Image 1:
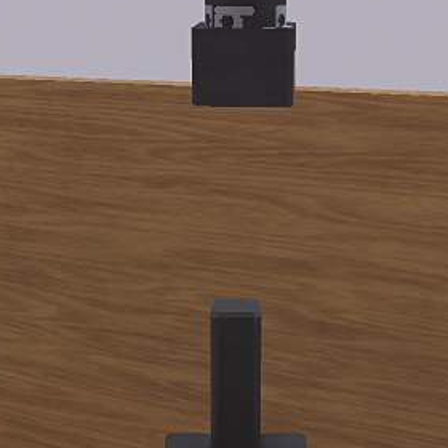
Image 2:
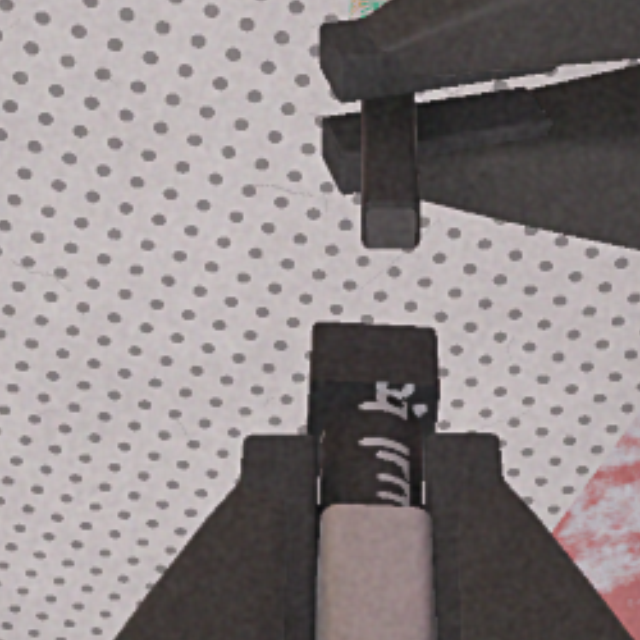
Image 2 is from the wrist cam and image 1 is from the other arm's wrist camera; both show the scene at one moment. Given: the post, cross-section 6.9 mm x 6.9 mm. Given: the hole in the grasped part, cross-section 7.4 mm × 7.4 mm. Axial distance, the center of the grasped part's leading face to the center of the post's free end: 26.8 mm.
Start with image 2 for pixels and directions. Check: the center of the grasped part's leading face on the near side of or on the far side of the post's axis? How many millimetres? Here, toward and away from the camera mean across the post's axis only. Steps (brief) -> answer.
Image 2: leading end at (370, 370), post at (391, 228)
Image 1: leading end at (245, 100), post at (235, 304)
Let g be the gap along the axis, d the offset away from image 2's camera, and s the offset to the right in image 2
s ≈ -2.4 mm
In image 2 it looks 14.2 mm out along the axis: 0.57 g + 0.82 d + 0.01 s = 14.2
In image 1 it looks 26.1 mm out along the axis: 0.94 g - 0.33 s = 26.1
Solving: g = 26.9 mm, d = -1.4 mm
So: 1.4 mm to the near side
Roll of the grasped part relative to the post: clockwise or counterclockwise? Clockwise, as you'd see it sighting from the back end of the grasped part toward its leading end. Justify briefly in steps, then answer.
Across its leading end, its midline runs from (309, 367) to (432, 373)
Matched to the post, that would run from (309, 370) to (432, 369)
So it's rolled about 4° clockwise
So: clockwise
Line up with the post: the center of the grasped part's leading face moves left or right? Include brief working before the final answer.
Leading end at (370, 370), post at (391, 228)
Gap along the axis ≈ 26.8 mm
Pushed straight on, it lands at (370, 220)
Its miss has a component of 20.9 px left
Scale that way ≈ 8.73 px/mm
Offset = 20.9 / 8.73 = 2.4 mm
So: right
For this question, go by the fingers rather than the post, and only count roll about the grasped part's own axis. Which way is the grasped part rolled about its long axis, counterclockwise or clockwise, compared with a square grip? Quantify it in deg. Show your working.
Across its leading end, its midline runs from (309, 367) to (432, 373)
Square in the fingers, that would run from (309, 370) to (432, 369)
So it's rolled about 4° clockwise
So: 4 degrees clockwise
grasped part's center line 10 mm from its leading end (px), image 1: (245, 19)
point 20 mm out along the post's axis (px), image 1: (235, 156)
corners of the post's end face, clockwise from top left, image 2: (366, 208), (415, 208), (415, 248), (366, 248)
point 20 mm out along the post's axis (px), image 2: (393, 337)
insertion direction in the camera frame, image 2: [-0.01, -0.58, 0.81]
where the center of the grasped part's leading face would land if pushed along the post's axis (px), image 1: (244, 298)
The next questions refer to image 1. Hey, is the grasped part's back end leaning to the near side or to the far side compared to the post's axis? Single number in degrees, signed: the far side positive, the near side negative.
0
